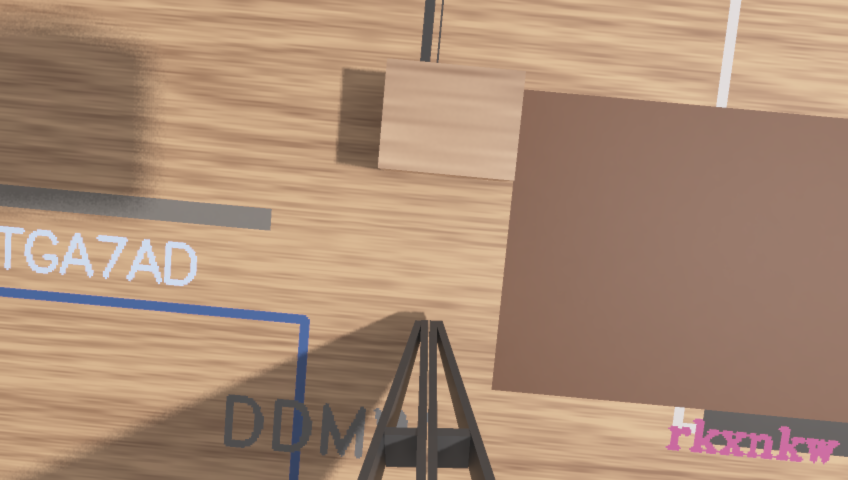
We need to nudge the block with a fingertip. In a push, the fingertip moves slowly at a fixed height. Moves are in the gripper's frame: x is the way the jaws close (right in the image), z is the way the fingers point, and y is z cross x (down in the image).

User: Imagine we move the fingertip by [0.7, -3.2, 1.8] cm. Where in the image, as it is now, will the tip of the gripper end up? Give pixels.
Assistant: [465, 155]

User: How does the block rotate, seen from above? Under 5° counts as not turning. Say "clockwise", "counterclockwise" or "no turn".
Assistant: counterclockwise

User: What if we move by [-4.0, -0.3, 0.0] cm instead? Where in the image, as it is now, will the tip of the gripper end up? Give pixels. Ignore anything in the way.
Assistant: [238, 312]
